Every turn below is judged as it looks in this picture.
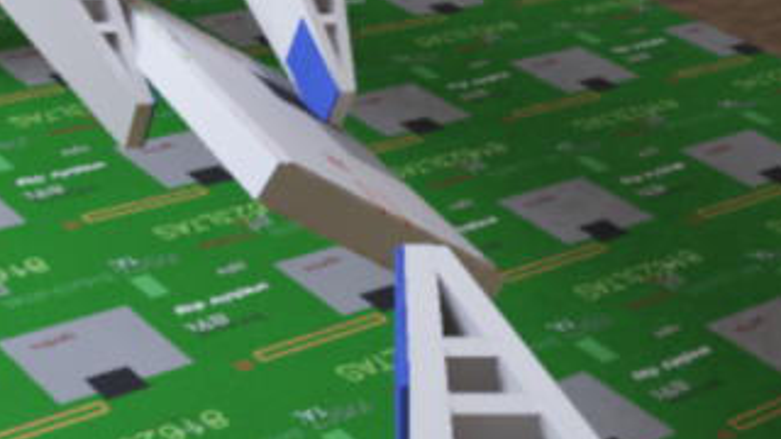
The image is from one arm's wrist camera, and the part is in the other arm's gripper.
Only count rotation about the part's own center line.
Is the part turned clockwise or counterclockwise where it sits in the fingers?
Clockwise
